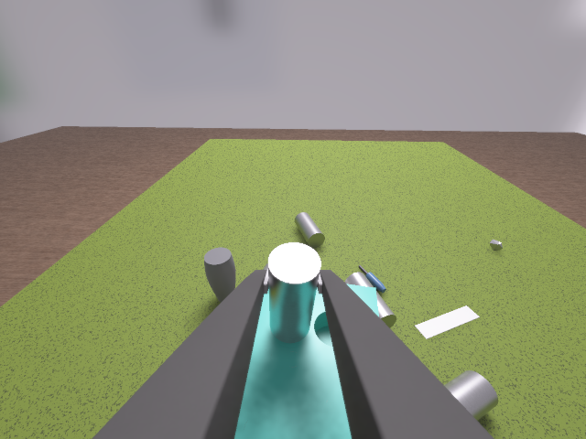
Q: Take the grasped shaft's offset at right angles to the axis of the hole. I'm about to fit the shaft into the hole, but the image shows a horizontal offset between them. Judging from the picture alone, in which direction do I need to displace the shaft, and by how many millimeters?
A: Right, 28 mm.
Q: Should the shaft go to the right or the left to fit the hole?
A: It should go to the right.
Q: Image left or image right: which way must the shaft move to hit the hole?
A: Image right
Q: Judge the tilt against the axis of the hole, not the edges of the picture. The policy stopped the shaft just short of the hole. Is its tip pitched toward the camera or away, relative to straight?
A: Its tip is pitched away from the camera.
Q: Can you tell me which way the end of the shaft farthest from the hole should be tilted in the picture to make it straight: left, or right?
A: Left
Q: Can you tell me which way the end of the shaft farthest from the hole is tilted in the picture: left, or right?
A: Right
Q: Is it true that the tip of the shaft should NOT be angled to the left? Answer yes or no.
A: yes
